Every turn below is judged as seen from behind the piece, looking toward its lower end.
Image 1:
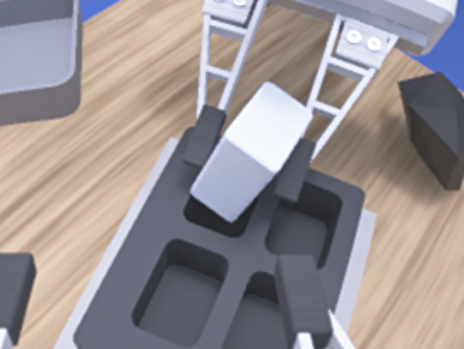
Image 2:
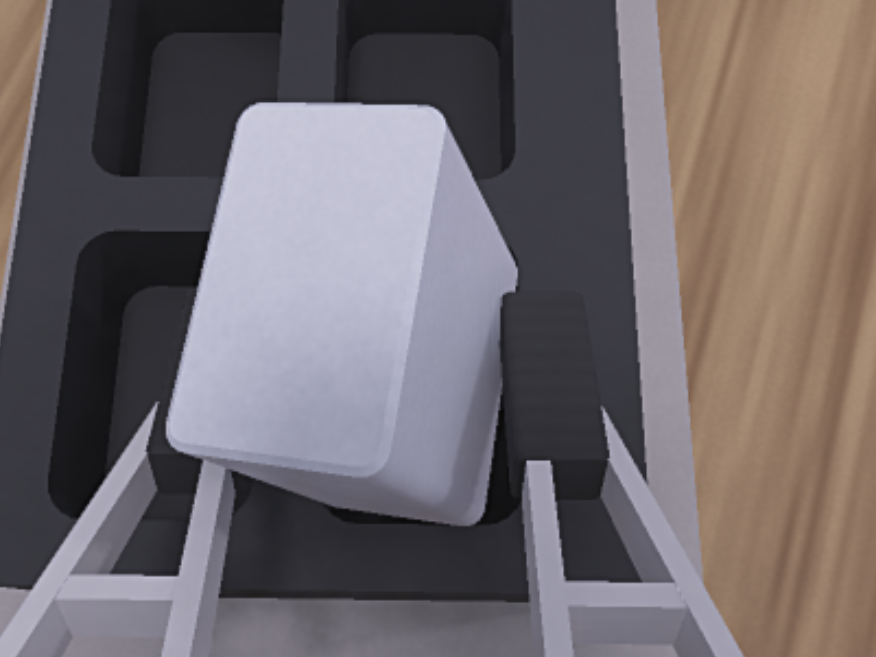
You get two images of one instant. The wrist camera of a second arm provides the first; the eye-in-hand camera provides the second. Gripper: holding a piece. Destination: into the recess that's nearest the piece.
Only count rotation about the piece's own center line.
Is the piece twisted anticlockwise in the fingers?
No
